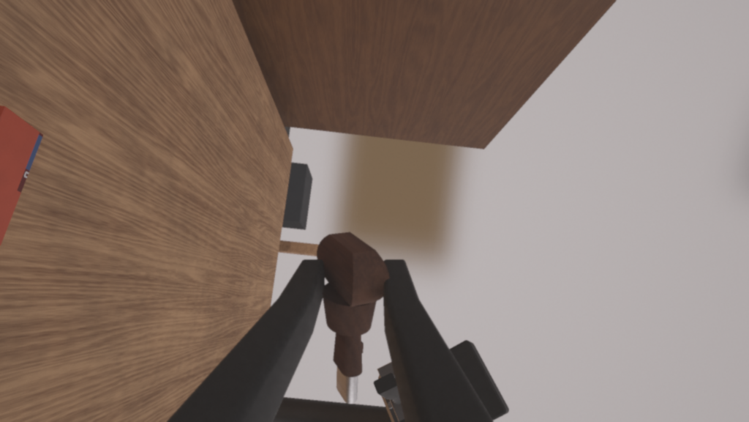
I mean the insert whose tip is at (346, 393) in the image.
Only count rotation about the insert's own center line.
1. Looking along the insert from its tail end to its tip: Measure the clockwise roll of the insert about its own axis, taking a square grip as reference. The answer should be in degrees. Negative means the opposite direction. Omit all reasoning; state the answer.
-27

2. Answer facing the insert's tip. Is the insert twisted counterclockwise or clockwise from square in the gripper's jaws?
Clockwise
